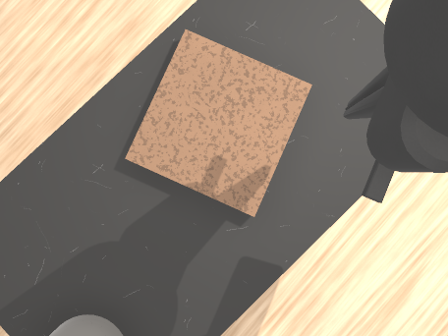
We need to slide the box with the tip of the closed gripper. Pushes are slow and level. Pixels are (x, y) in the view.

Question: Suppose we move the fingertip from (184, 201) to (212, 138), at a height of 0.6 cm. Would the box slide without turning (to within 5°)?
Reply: Yes.
